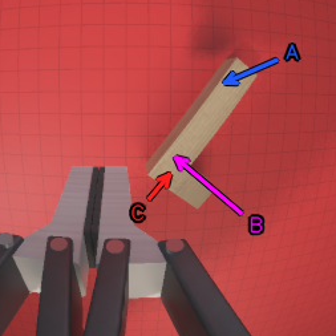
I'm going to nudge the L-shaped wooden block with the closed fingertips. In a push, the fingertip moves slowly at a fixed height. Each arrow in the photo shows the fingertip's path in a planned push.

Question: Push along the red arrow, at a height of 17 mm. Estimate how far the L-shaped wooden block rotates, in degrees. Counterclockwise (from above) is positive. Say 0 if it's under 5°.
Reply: 0
